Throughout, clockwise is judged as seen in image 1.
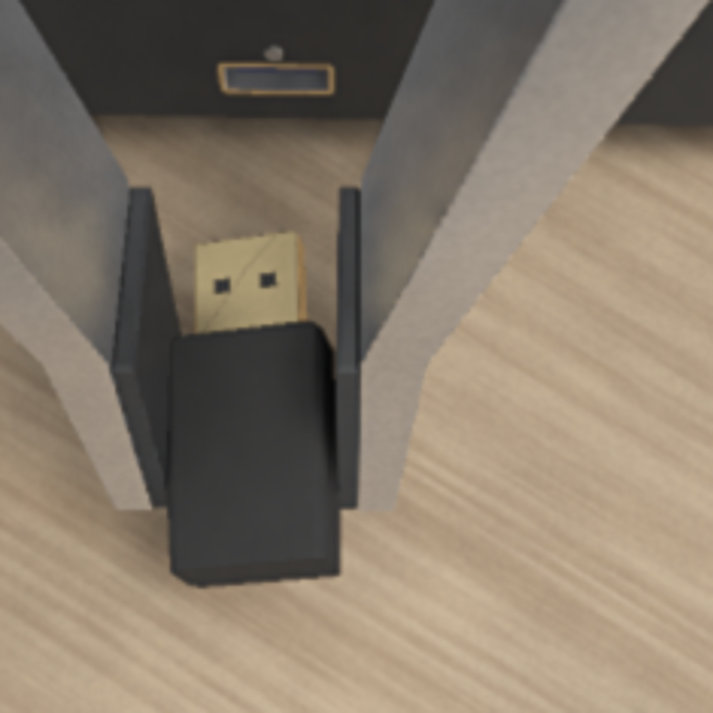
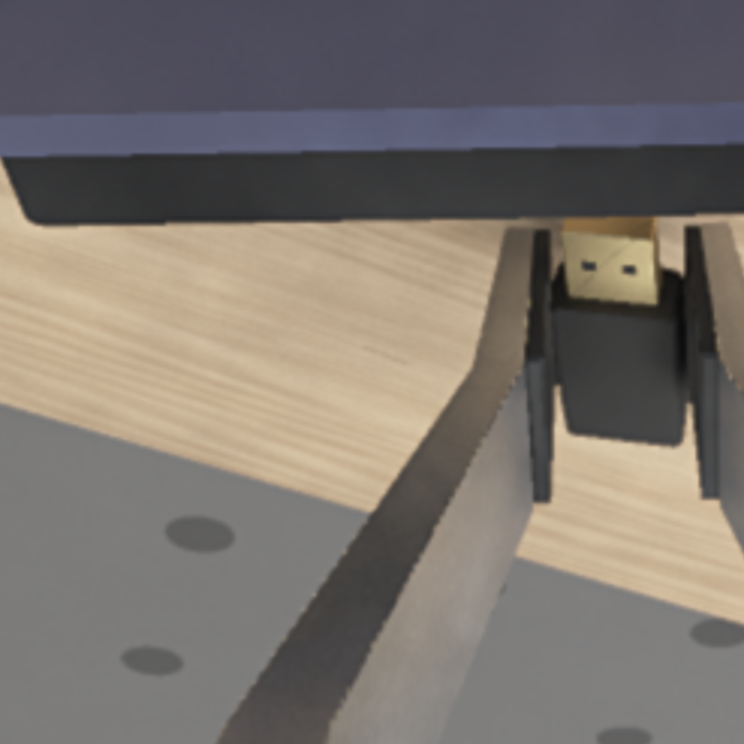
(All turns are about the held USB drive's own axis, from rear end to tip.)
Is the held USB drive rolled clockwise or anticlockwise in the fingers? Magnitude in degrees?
Anticlockwise, 11°
